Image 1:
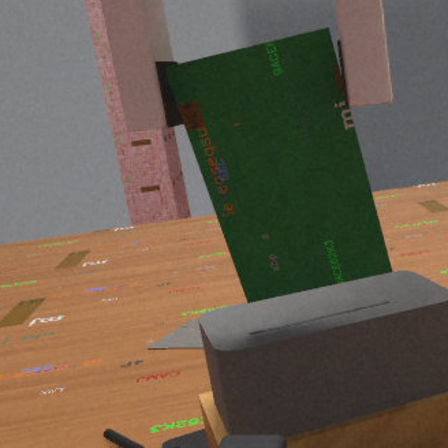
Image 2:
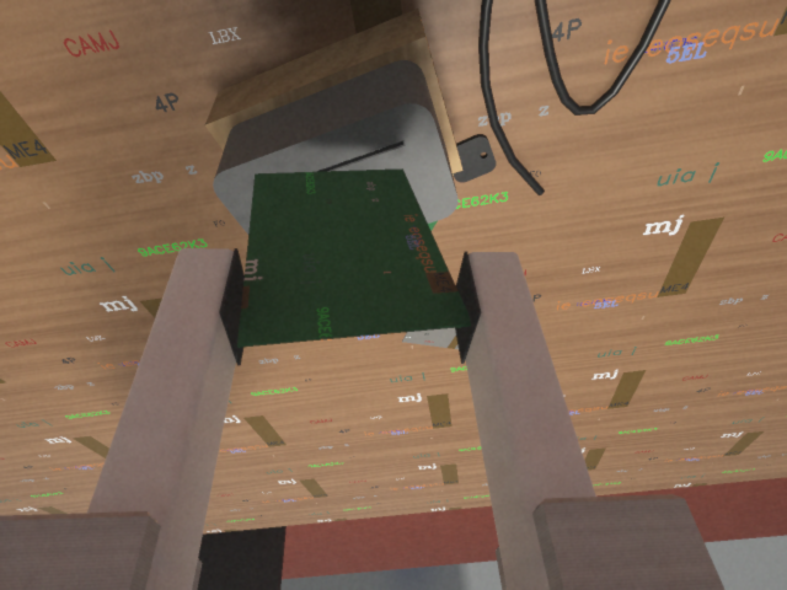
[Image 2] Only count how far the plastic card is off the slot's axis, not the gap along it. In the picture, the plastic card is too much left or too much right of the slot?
Too much left

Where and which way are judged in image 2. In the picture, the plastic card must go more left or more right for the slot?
More right

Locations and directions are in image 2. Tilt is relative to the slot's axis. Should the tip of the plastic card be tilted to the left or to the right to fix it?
The tip should be tilted to the right.

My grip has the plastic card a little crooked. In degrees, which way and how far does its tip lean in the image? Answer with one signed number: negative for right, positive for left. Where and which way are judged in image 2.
6°

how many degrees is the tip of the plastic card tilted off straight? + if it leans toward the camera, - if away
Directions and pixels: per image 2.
-10°

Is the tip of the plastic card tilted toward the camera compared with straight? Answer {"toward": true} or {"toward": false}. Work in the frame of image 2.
{"toward": false}

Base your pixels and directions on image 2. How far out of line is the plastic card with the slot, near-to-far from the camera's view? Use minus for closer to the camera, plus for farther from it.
-6 mm

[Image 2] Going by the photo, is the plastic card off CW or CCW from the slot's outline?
It's off 23° CW.

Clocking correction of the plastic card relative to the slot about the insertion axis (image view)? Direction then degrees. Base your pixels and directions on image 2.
CCW 23 deg
